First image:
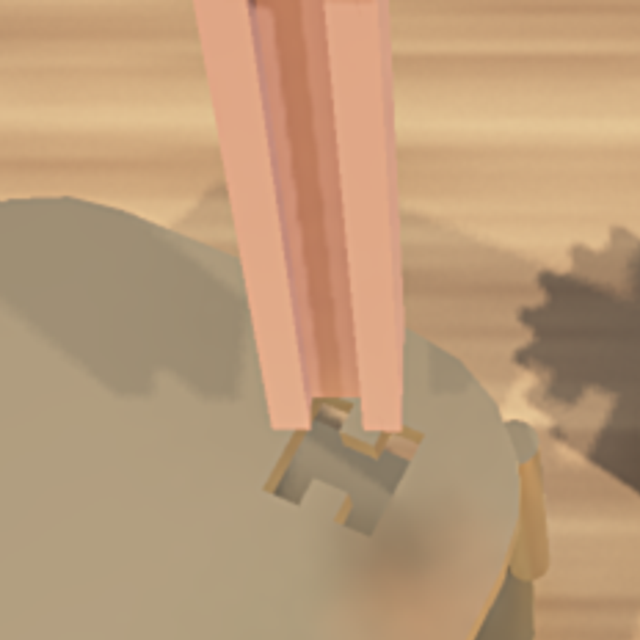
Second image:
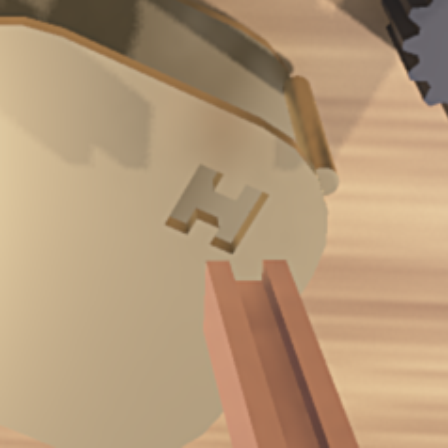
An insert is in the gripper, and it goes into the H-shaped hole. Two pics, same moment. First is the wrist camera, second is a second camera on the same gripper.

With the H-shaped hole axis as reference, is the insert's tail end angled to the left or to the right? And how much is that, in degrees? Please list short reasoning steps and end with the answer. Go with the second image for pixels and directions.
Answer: Tip at [244, 295]
30 mm back along its center line: [287, 430]
If it were straight, that would be at [266, 442]
The difference has a component of 22.1 px to the right
At about 8.51 px/mm, that's 22.1 / 8.51 = 2.6 mm
Its tail end leans asin(2.6 / 30) = 5° that way, so its tip points to the left
Answer: 5° right
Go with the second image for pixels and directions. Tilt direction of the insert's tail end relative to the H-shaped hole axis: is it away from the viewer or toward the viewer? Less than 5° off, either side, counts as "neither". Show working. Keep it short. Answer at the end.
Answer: Tip at [244, 295]
30 mm back along its center line: [287, 430]
If it were straight, that would be at [266, 442]
The difference has a component of 8.5 px toward the viewer
At about 6.82 px/mm, that's 8.5 / 6.82 = 1.2 mm
Its tail end leans asin(1.2 / 30) = 2° that way, so its tip points away from the viewer
Answer: neither
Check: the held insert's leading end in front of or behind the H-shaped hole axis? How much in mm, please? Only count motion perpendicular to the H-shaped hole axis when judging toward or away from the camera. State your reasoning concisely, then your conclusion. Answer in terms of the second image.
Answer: The second image: tip at [244, 295], H-shaped hole at [216, 209]
The first image: tip at [339, 373], H-shaped hole at [343, 461]
Let g be the gap along the axis, d the offset away from the second image's camera, and s the offset to the right in the second image
s ≈ 2.3 mm
In the second image it looks 12.1 mm out along the axis: 0.52 g + 0.86 d - 0.01 s = 12.1
In the first image it looks 7.4 mm out along the axis: 0.42 g - 0.9 d - 0.14 s = 7.4
Solving: g = 21.2 mm, d = 1.3 mm
Answer: 1.3 mm behind
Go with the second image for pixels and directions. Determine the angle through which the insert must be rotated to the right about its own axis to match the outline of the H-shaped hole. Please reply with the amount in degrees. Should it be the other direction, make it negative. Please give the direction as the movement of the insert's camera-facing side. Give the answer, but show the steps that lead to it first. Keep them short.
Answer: Across its tip, its midline runs from [204, 296] to [283, 294]
Matched to the H-shaped hole, that would run from [209, 281] to [279, 309]
So it's rolled about 26° to the left
Answer: 26
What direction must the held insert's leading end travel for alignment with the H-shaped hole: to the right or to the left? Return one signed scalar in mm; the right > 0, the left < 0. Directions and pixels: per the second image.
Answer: -2.3
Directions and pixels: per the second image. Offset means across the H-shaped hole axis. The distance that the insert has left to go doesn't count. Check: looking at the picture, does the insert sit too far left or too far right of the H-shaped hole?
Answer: Too far right
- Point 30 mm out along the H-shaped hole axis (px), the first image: [295, 317]
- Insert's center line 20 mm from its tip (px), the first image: [325, 247]
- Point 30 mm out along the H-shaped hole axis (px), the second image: [231, 327]
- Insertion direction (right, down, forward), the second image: [0.04, -0.37, 0.93]
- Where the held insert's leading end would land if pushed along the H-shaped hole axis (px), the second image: [232, 215]
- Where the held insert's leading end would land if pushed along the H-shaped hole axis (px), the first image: [368, 470]
